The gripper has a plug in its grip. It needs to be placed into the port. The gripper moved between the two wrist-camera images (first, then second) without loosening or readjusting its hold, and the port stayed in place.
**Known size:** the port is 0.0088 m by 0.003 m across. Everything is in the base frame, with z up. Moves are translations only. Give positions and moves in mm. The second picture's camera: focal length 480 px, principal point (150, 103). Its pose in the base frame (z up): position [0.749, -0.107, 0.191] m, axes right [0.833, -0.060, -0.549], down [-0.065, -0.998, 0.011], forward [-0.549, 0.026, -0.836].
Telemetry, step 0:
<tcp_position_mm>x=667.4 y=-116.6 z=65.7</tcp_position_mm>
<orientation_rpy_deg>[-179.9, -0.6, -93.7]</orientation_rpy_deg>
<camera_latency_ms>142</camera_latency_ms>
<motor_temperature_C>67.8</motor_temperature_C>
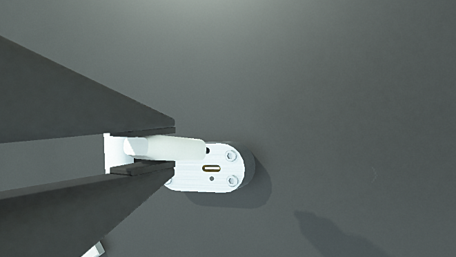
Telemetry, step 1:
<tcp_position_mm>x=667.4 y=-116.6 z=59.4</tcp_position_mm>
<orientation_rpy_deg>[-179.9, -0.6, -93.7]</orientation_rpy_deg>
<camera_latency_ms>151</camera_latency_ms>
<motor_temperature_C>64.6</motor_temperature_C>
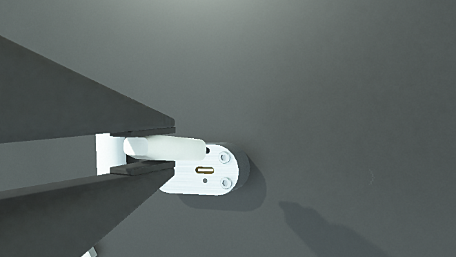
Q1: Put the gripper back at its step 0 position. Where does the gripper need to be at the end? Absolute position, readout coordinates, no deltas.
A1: x=667.4 y=-116.6 z=65.7
